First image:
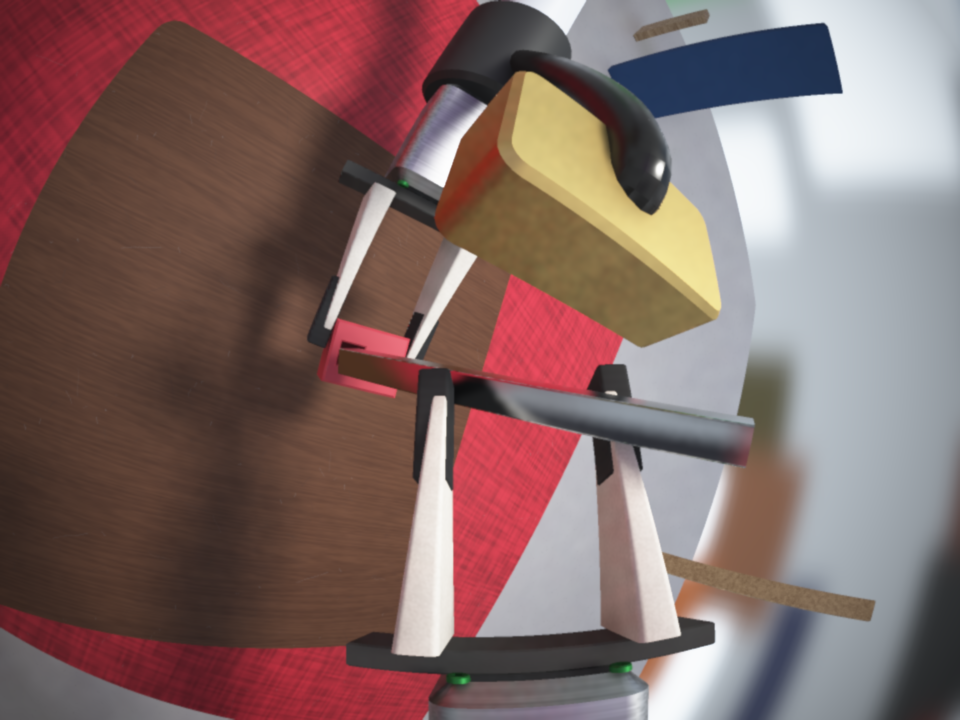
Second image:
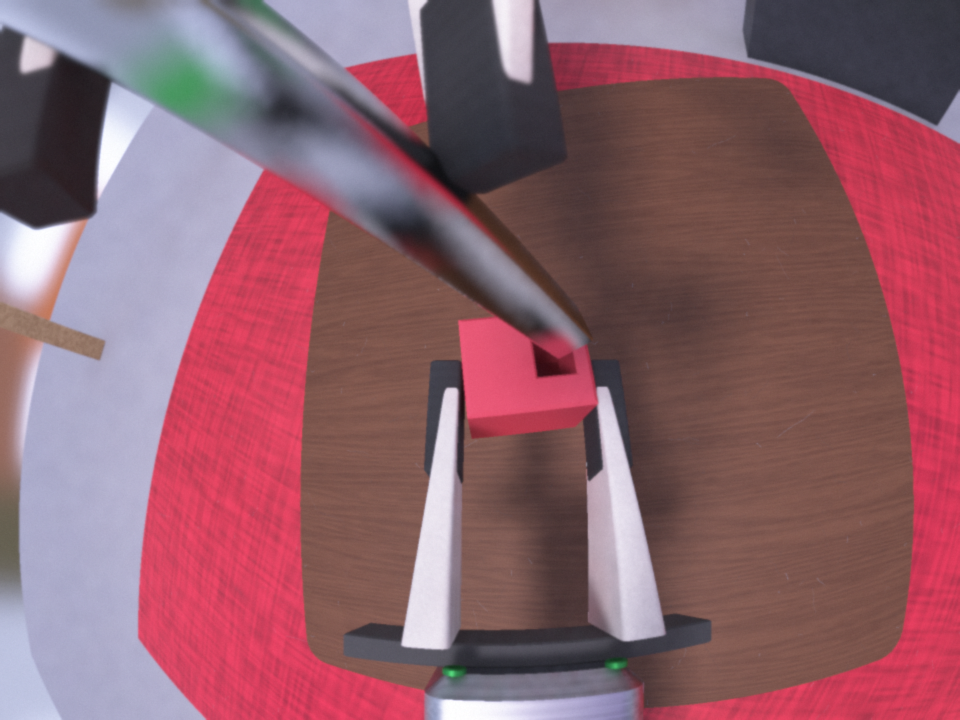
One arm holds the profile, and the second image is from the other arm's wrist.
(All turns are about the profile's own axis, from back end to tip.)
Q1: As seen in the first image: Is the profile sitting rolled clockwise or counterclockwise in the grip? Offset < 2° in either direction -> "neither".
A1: Clockwise
